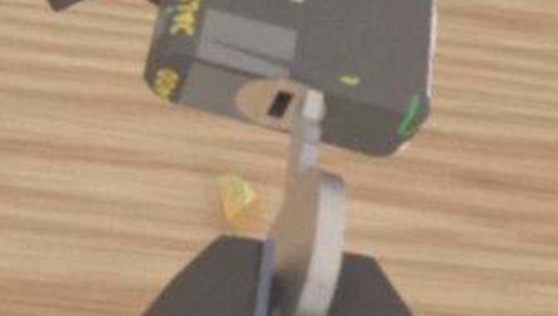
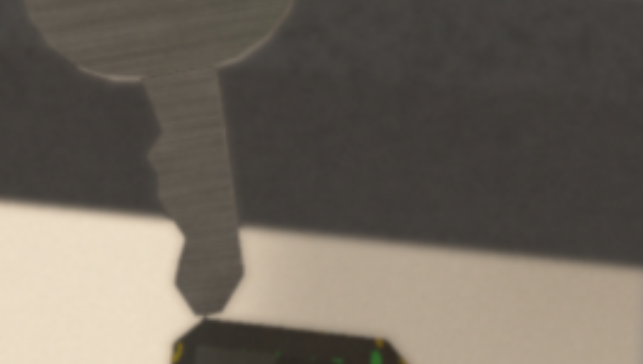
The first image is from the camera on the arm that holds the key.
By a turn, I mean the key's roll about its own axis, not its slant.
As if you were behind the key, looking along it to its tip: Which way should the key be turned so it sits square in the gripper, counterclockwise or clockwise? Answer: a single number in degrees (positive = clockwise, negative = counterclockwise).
-17
